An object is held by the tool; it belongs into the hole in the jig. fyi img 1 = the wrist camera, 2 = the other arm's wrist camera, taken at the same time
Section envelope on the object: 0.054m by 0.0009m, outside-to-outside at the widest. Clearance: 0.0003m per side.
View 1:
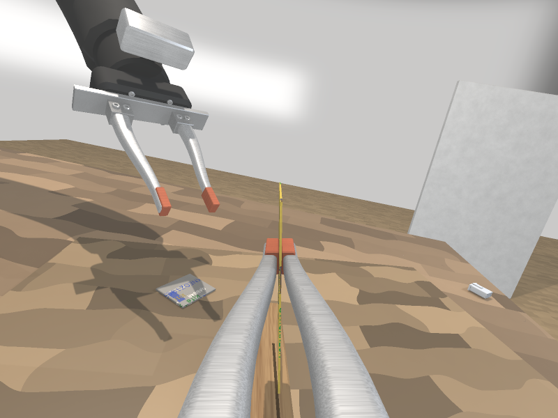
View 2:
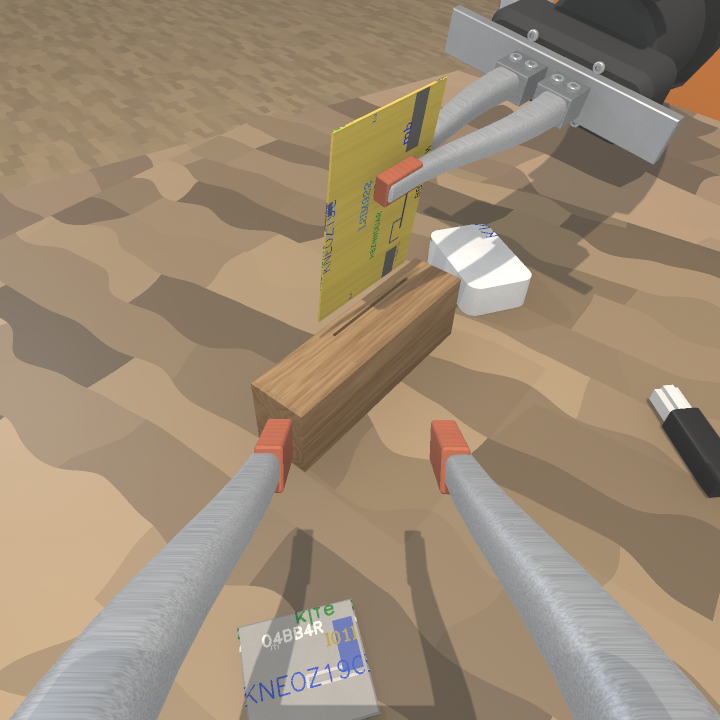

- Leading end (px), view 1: (278, 349)
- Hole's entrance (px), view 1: (276, 382)
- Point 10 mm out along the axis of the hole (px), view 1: (279, 367)
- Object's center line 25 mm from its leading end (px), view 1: (279, 307)
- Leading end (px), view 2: (363, 290)
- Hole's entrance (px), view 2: (372, 305)
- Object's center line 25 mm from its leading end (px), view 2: (370, 247)
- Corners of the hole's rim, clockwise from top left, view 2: (333, 333), (404, 278), (407, 279), (336, 335)
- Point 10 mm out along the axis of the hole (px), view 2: (373, 287)
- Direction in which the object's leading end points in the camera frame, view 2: [-0.11, 0.59, 0.80]
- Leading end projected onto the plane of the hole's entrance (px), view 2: (362, 314)
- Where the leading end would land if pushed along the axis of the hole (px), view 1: (274, 369)
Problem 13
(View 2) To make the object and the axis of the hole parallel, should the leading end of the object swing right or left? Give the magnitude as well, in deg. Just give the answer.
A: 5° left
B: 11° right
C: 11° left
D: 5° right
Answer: D
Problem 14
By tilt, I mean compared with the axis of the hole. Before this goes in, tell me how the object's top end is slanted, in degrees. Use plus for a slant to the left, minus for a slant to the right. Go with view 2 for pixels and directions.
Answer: -5°
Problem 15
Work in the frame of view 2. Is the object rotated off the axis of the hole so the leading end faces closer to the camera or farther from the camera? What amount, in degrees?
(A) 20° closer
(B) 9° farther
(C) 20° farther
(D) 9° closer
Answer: B
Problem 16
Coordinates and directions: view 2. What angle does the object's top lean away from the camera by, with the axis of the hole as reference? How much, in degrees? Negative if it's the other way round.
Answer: -9
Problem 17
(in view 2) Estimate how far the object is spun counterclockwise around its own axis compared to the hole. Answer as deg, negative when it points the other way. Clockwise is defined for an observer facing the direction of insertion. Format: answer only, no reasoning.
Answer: -4
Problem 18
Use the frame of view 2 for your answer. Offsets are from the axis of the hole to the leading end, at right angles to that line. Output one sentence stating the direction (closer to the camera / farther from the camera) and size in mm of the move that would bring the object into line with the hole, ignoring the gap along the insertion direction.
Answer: Move it 6.7 mm farther from the camera.
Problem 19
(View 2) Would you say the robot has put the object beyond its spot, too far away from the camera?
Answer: No
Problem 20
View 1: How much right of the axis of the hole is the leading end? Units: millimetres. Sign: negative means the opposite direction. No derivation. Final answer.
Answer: -2.4
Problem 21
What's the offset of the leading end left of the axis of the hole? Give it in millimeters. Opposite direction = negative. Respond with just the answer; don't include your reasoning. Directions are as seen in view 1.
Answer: 2.4
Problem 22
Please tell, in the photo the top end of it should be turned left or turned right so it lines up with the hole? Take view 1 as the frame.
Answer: right
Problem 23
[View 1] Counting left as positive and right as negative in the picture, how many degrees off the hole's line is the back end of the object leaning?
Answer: 10°
